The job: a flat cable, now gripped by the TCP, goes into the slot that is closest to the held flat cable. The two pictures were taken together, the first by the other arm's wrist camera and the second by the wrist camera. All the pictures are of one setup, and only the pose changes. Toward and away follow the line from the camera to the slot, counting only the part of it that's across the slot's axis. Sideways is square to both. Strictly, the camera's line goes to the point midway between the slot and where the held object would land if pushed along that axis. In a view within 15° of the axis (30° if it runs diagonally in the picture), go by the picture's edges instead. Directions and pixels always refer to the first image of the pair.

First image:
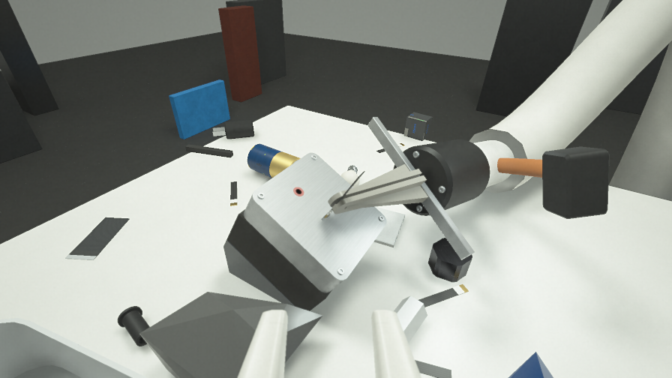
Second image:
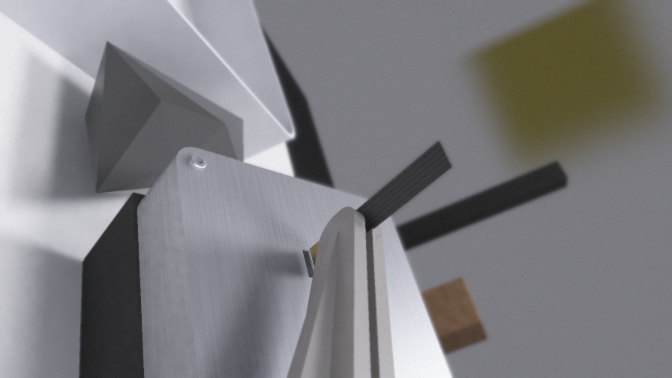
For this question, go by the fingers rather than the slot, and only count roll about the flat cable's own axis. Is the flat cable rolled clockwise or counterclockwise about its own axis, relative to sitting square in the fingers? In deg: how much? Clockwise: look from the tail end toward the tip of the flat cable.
Counterclockwise, 23°

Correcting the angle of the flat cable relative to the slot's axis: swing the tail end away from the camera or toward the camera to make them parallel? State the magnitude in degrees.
0°

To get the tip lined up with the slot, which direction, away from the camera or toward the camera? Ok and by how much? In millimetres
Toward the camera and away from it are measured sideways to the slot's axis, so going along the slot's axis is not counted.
Toward, 0.4 mm

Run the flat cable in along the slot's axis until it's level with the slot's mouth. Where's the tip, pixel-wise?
(326, 216)

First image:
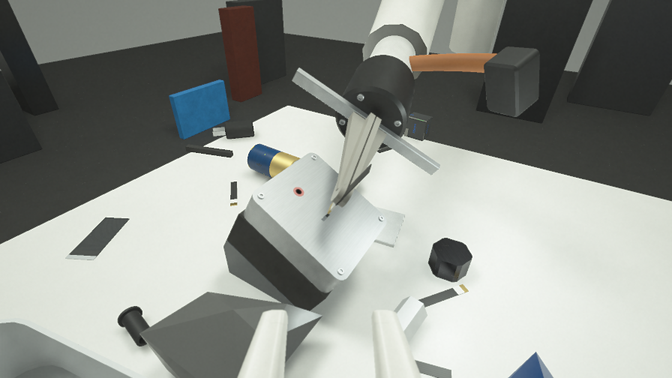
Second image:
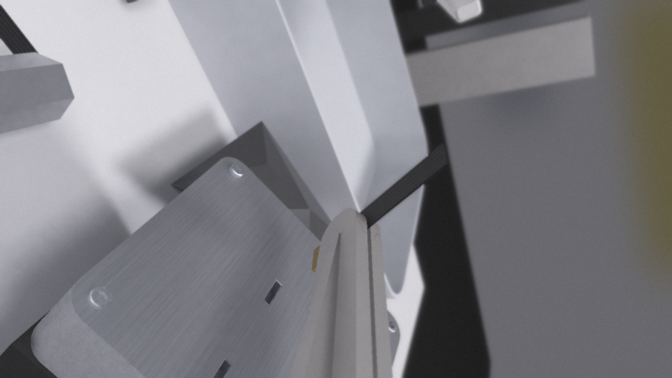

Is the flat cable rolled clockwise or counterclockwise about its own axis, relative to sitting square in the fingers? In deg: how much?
0°

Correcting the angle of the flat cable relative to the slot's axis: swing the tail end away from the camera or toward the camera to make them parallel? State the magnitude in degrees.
Away, 1°

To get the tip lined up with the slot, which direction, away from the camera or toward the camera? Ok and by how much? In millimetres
Away, 4.8 mm

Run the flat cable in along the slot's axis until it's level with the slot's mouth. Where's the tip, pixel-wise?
(320, 220)

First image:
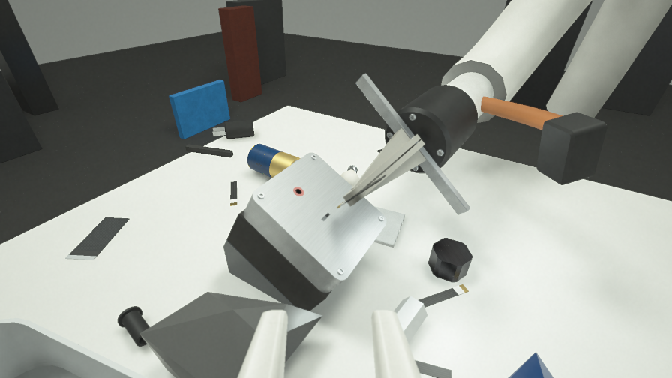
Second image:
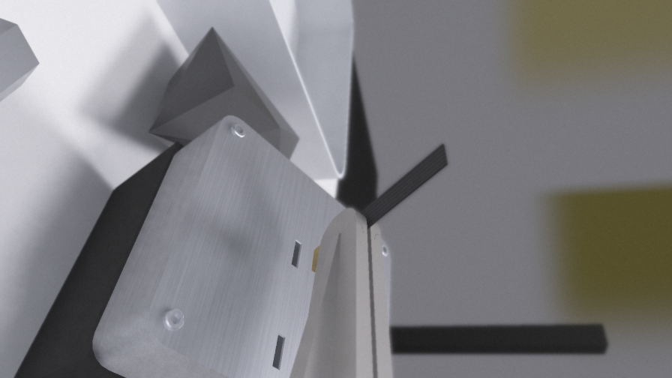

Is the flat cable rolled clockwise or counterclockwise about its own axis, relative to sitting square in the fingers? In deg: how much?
0°

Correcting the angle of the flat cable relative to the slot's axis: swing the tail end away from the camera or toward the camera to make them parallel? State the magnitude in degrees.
Away, 7°

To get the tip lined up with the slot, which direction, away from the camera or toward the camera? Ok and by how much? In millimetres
Toward, 7.3 mm

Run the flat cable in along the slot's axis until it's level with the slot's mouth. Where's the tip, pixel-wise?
(333, 213)

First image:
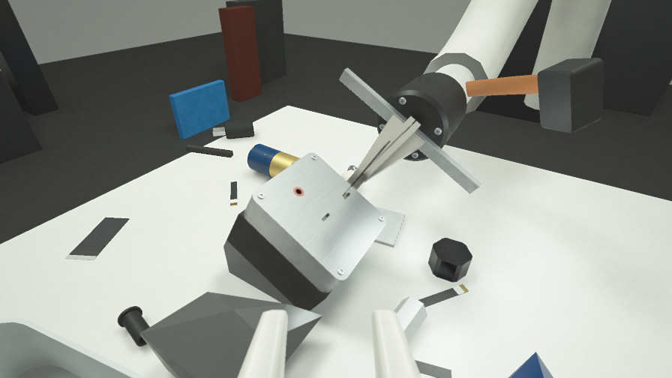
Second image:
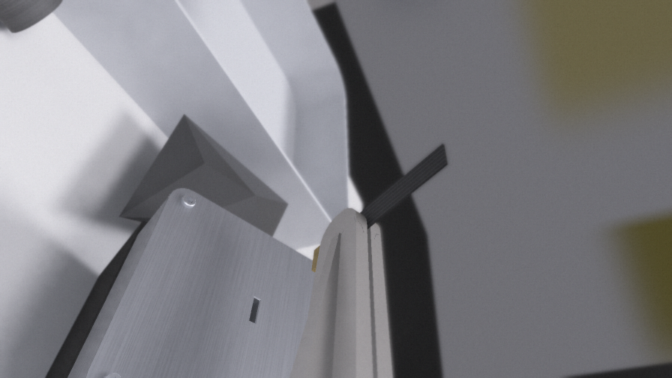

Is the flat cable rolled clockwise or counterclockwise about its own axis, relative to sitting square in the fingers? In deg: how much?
0°

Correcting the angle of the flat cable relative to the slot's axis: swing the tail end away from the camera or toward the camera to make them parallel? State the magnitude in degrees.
0°

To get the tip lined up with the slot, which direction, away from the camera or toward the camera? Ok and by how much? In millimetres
0.0 mm

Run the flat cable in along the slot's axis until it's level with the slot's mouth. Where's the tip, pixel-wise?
(325, 216)

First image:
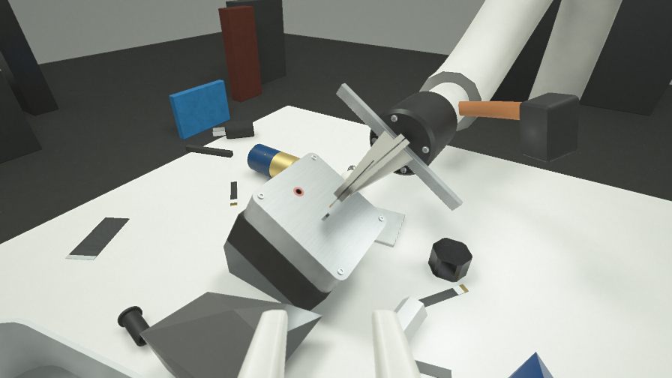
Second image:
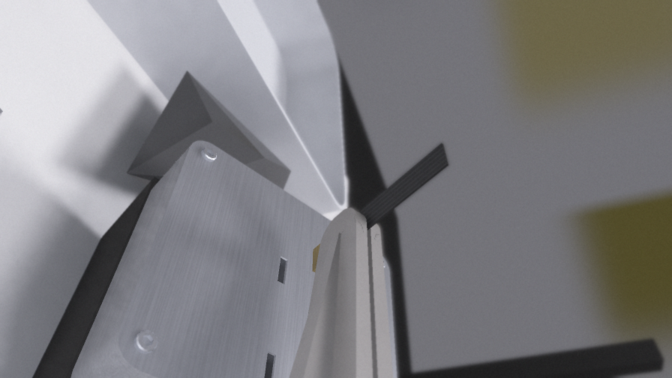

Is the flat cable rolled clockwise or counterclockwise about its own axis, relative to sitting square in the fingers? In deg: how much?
Counterclockwise, 5°

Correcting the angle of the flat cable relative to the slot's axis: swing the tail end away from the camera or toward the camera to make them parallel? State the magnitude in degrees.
0°

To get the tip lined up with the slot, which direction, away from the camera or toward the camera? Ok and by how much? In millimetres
Toward, 2.3 mm

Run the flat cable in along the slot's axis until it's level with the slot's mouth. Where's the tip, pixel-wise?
(325, 212)
